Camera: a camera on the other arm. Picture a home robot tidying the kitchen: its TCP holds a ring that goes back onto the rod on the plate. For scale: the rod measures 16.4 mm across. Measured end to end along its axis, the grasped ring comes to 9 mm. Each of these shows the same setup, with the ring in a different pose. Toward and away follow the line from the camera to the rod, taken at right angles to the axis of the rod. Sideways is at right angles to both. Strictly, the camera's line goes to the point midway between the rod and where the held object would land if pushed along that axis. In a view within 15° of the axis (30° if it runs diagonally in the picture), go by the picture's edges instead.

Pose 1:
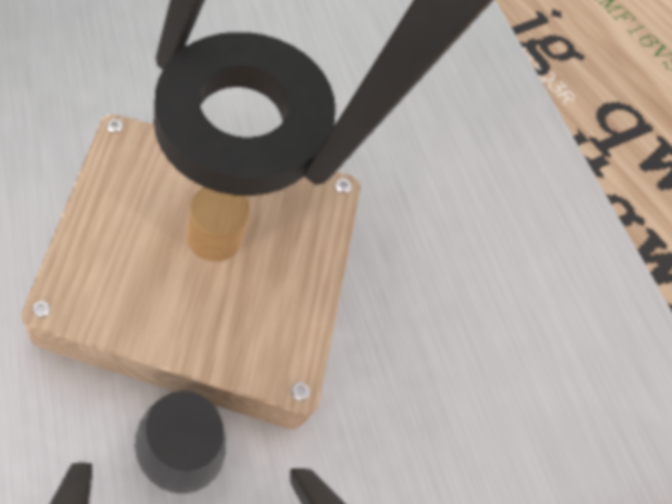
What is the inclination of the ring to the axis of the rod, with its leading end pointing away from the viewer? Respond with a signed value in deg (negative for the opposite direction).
0

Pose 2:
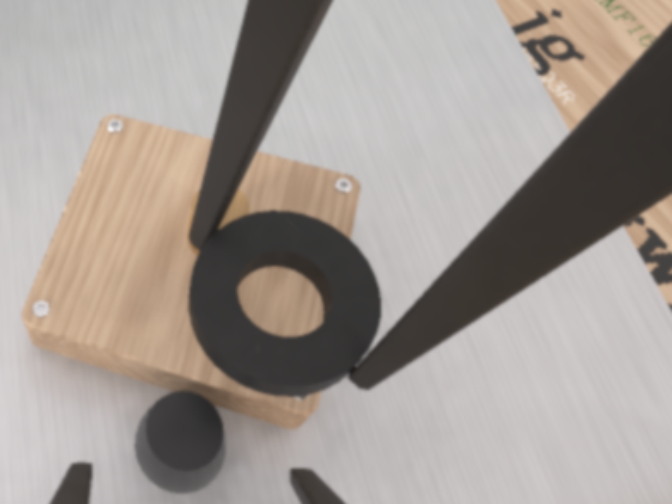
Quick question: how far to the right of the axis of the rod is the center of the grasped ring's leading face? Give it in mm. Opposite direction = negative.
22.2
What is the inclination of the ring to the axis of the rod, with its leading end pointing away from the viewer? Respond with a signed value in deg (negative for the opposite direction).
-1

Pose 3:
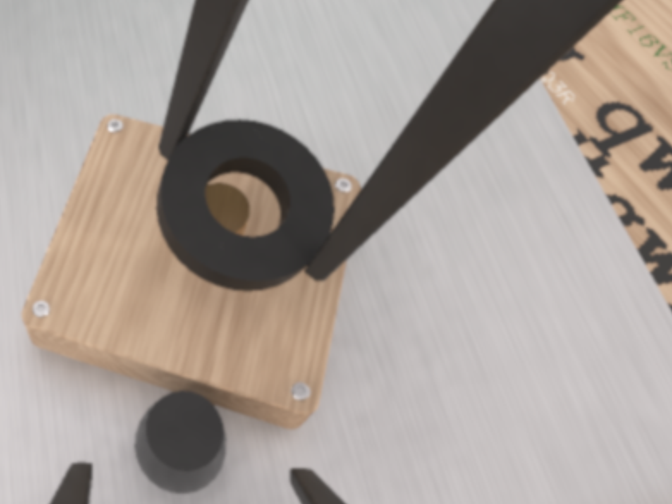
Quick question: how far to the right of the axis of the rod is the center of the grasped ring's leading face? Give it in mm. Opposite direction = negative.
5.1
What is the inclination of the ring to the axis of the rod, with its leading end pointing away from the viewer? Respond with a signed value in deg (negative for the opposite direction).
3

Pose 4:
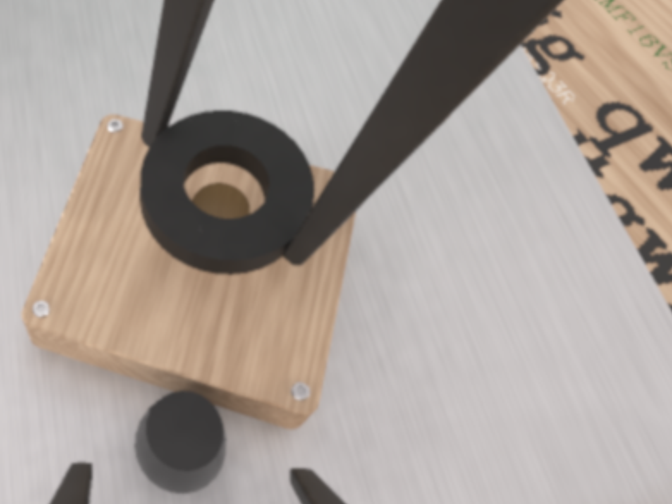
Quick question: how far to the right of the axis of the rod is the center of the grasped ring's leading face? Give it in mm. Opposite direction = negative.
0.0
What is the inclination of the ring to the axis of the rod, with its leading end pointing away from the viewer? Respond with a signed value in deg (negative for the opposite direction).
0

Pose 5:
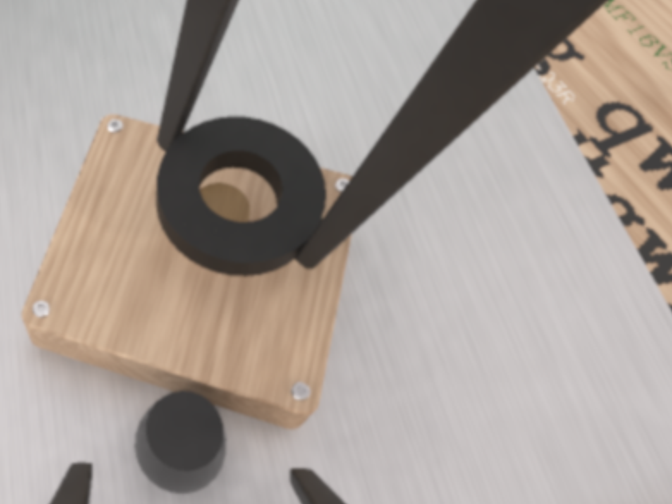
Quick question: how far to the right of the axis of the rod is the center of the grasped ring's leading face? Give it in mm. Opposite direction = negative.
3.8
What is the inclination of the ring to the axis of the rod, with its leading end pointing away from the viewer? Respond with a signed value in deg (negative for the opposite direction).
0
